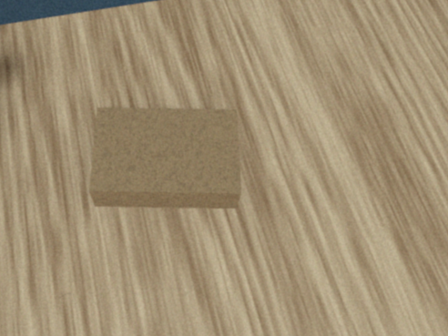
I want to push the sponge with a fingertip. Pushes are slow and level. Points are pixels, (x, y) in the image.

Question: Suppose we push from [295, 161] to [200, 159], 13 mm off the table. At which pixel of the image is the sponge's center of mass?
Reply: [166, 157]

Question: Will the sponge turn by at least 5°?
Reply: No
